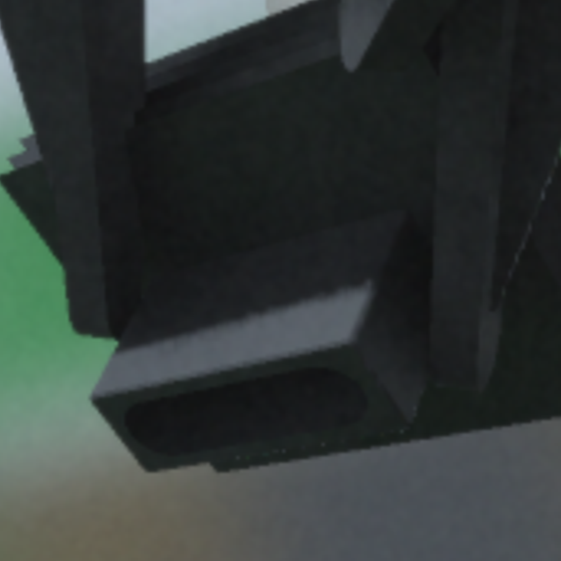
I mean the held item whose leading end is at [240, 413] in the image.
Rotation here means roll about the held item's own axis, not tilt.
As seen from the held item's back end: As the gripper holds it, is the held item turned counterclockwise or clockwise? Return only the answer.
clockwise
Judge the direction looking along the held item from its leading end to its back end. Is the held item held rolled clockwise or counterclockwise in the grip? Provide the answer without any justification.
counterclockwise
